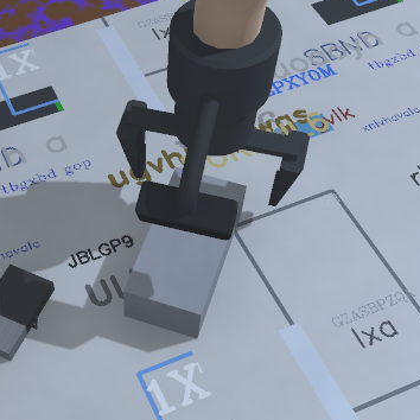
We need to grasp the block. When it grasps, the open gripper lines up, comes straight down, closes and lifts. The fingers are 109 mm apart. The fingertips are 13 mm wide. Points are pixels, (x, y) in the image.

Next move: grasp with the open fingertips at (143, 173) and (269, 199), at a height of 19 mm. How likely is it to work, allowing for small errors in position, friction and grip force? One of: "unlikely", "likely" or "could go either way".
could go either way
